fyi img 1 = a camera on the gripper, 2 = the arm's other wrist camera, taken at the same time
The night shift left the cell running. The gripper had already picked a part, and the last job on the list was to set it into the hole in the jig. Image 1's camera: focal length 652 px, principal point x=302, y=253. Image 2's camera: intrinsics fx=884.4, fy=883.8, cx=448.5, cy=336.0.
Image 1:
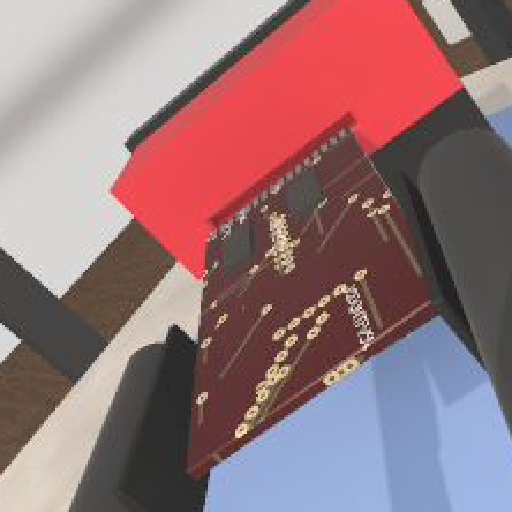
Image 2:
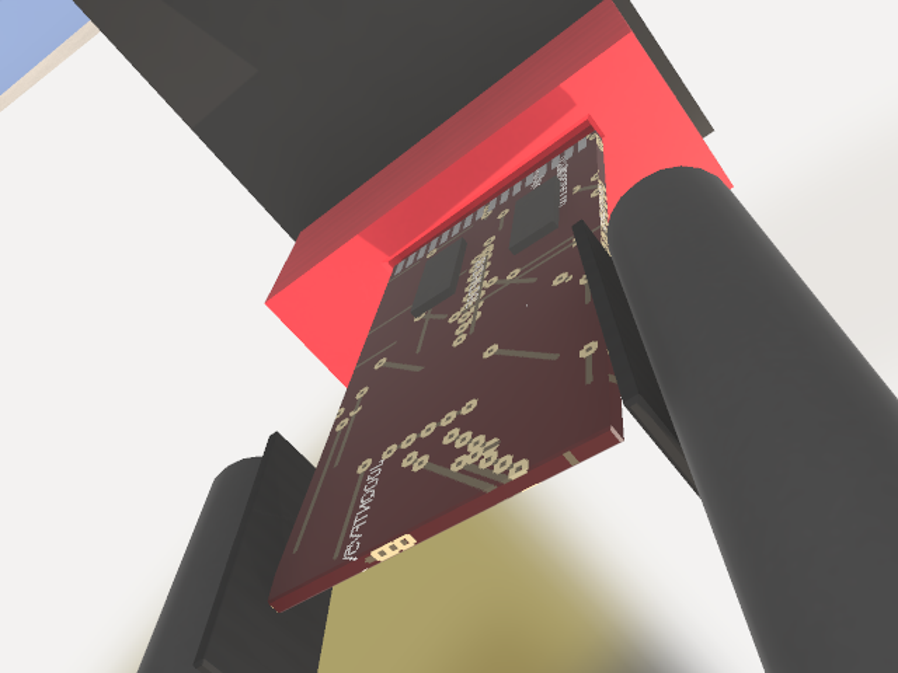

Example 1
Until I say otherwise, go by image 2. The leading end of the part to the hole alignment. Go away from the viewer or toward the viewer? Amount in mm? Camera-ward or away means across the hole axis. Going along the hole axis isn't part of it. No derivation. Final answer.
0.8 mm away
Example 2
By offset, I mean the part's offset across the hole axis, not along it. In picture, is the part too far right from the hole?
Yes
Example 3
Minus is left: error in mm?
0.7 mm
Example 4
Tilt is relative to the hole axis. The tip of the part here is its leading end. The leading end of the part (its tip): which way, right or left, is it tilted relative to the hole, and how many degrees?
Right, 4°
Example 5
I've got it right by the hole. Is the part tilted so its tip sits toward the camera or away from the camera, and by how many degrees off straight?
Tip toward the camera, 2°
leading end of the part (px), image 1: x=277, y=185
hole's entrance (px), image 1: x=281, y=175
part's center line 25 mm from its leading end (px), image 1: x=288, y=241
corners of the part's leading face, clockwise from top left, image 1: x=206, y=236, x=347, y=125, x=352, y=132, x=212, y=242
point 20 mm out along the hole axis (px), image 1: x=281, y=218
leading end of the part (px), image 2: x=492, y=206
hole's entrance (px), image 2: x=487, y=202
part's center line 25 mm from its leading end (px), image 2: x=474, y=296
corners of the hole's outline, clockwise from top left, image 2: x=386, y=264, x=587, y=120, x=598, y=135, x=397, y=276
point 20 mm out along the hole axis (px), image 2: x=484, y=264
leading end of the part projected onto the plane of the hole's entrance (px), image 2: x=493, y=197
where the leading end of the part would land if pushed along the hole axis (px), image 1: x=277, y=179
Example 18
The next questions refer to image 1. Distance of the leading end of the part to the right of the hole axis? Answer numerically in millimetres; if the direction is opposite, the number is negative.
-0.7
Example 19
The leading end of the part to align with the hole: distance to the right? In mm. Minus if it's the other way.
0.7
